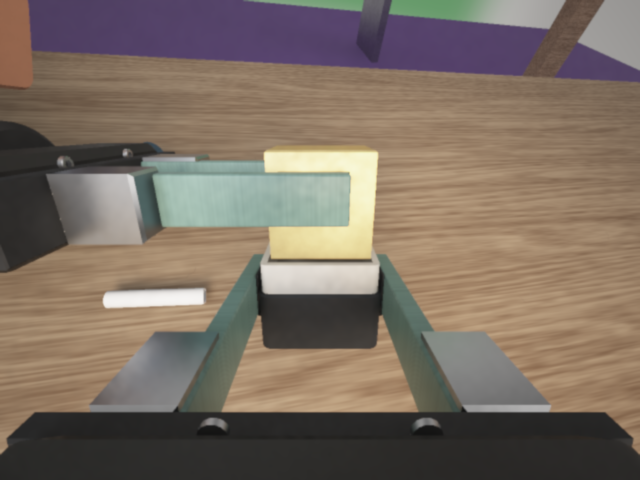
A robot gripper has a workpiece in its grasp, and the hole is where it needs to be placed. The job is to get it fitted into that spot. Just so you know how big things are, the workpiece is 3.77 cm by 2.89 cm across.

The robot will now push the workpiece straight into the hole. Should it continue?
Yes. It's lined up and straight, so guide it straight in.
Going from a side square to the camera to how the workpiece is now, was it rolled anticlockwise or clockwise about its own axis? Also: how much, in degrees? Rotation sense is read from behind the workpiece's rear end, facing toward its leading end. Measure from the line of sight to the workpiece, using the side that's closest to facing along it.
0°
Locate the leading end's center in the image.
[320, 246]
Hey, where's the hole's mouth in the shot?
[319, 247]
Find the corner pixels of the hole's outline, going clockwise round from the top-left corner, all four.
[277, 234], [362, 234], [373, 262], [266, 262]
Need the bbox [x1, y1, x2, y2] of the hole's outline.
[266, 234, 373, 262]
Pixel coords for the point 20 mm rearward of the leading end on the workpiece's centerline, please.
[320, 199]
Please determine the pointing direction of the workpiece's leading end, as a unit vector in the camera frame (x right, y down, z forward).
[0.00, 0.94, 0.35]
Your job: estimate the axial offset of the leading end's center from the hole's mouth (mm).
0
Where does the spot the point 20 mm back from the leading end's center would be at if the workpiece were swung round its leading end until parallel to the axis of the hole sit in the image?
[320, 199]
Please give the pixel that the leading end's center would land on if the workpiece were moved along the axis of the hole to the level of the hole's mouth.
[320, 246]
